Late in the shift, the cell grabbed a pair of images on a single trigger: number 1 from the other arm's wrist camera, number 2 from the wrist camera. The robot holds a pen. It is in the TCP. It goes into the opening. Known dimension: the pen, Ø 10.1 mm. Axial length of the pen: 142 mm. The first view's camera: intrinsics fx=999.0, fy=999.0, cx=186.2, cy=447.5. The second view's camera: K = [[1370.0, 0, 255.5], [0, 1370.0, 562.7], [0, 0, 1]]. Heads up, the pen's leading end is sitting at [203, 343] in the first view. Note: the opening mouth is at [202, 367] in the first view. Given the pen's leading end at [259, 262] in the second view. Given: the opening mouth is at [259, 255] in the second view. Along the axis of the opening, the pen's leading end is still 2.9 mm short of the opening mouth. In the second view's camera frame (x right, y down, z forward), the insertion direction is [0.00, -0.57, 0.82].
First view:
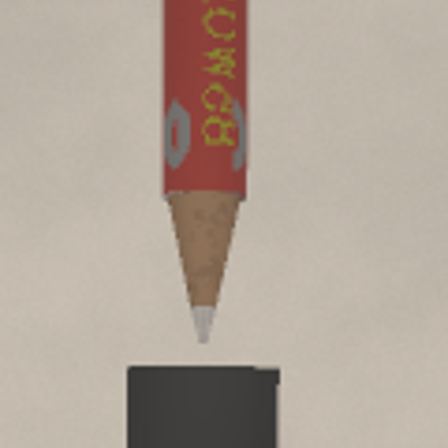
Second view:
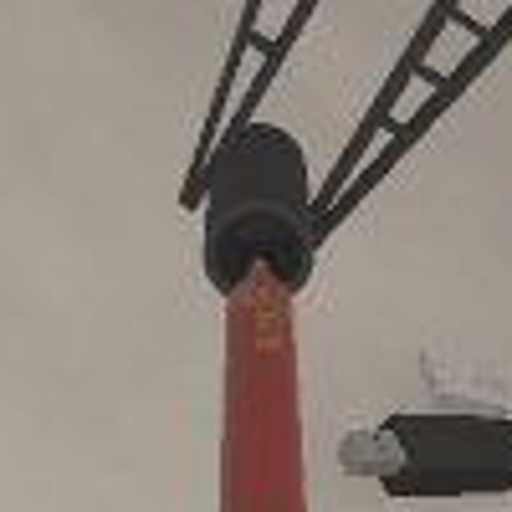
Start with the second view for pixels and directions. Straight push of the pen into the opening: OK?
Yes. It's lined up and straight, so push it straight in.
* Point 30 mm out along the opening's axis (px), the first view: [204, 112]
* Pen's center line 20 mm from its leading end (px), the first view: [204, 174]
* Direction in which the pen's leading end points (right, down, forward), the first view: [-0.01, 1.00, 0.06]
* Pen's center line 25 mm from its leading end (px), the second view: [260, 328]
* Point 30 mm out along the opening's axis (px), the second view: [260, 335]
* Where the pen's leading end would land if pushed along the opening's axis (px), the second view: [259, 255]
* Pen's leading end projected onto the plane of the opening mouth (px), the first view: [202, 367]
